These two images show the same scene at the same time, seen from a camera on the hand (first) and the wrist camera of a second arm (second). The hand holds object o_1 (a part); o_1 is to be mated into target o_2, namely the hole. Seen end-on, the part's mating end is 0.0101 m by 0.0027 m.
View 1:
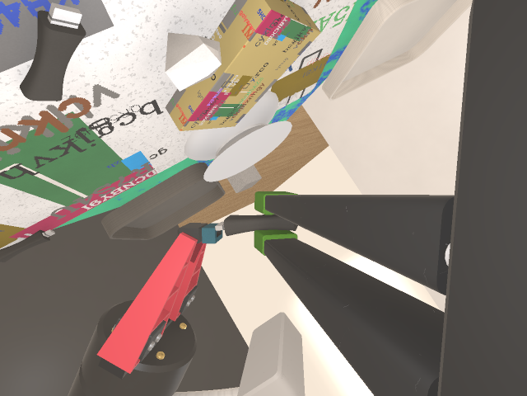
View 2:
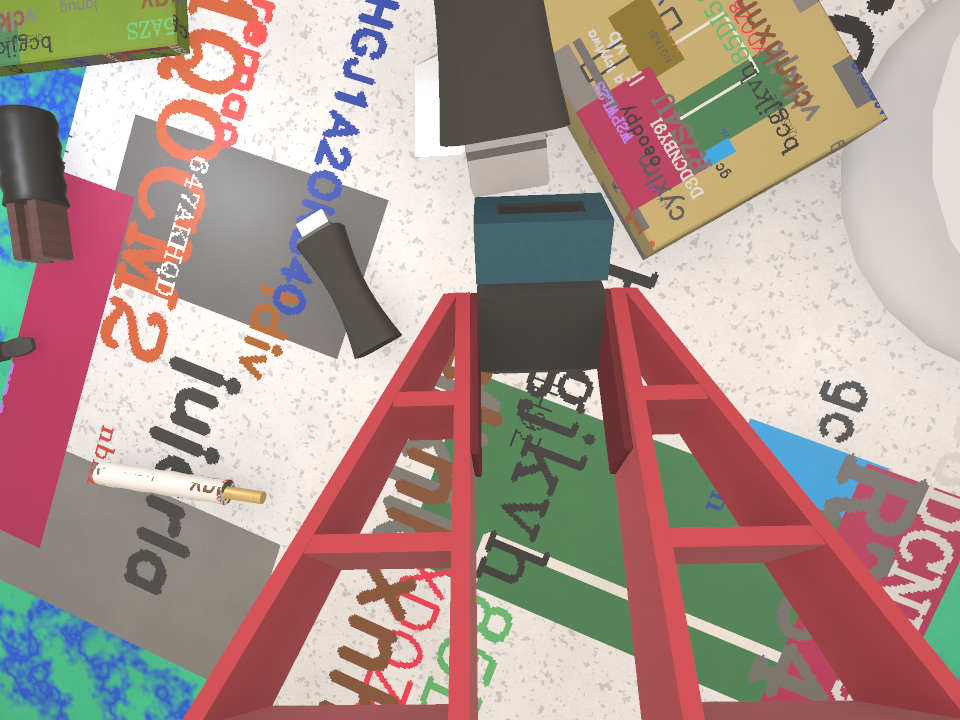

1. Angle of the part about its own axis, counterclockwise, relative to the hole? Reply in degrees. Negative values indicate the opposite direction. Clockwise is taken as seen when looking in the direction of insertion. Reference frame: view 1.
5

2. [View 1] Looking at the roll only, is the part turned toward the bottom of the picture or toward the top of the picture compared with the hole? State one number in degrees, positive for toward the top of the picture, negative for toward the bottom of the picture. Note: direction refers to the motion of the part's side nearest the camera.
-5

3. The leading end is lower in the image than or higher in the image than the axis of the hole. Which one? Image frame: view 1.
Higher

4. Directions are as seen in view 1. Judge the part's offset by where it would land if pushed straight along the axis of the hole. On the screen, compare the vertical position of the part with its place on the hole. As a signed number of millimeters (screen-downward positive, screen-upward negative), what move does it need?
+4.1 mm

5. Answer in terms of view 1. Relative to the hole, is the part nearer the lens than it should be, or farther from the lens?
Nearer

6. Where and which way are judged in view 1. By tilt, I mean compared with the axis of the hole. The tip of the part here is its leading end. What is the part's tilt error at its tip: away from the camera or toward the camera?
The tip is off by 8° away from the camera.

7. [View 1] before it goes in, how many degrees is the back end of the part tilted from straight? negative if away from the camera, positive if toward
+8°
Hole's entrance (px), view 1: [219, 232]
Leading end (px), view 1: [218, 226]
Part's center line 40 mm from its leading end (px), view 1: [283, 220]
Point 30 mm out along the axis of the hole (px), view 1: [267, 233]
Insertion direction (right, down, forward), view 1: [-0.99, 0.00, 0.14]
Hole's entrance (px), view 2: [540, 207]
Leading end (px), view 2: [510, 189]
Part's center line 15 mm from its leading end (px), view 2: [494, 61]
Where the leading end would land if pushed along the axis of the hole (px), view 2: [510, 195]
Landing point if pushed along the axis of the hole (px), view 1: [217, 226]
